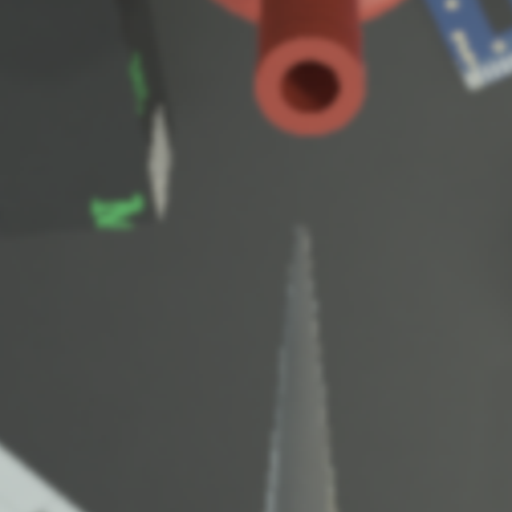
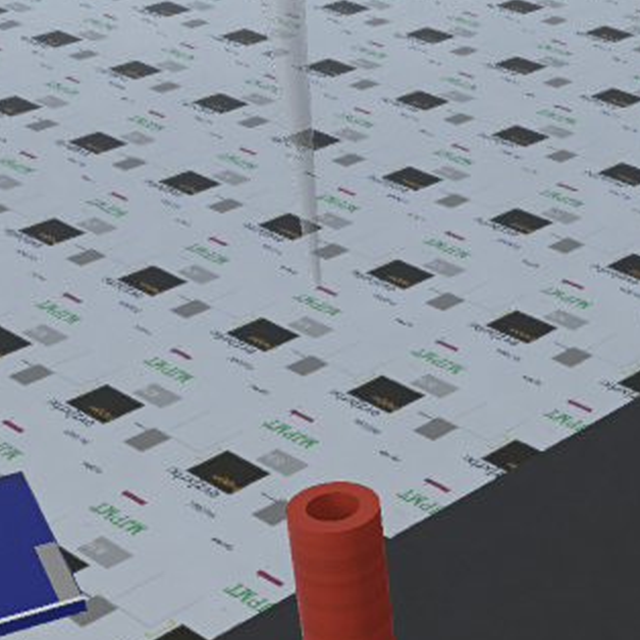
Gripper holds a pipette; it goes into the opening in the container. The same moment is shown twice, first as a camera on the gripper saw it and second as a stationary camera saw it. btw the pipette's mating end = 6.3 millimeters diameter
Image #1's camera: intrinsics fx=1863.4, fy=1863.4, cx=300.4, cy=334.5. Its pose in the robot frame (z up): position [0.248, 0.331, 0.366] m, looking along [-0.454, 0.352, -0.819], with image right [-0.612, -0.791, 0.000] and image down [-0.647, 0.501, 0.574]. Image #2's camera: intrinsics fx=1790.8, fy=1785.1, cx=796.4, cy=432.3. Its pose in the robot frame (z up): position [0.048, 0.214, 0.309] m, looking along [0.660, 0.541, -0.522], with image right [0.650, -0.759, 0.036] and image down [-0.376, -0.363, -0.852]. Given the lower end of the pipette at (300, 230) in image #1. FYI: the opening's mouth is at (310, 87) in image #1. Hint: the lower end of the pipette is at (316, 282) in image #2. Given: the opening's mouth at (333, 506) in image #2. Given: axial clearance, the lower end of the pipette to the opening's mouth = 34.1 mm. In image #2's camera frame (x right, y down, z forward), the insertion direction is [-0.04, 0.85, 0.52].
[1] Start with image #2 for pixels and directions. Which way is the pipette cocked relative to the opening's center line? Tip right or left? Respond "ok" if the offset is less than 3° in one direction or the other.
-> ok
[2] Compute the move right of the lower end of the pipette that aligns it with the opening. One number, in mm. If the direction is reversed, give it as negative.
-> -1.3
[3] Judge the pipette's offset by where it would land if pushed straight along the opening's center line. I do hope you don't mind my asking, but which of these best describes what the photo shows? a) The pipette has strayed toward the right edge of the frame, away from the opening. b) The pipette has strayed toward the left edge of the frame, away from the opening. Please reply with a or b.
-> a
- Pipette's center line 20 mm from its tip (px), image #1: (300, 342)
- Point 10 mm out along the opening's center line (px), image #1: (310, 127)
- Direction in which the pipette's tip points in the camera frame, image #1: [0.00, -0.57, 0.82]
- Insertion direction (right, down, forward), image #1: [0.00, -0.57, 0.82]
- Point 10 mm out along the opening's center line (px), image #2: (325, 445)
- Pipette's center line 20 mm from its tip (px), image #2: (299, 138)
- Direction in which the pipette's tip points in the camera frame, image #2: [-0.04, 0.85, 0.52]
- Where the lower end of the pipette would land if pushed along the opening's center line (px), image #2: (341, 501)
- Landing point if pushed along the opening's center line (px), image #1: (300, 78)
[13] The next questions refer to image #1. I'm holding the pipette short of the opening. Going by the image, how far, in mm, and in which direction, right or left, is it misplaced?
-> 1.1 mm, left
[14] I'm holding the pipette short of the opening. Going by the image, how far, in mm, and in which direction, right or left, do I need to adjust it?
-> 1.1 mm, right
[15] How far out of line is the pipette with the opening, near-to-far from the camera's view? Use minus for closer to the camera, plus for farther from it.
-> -1.2 mm
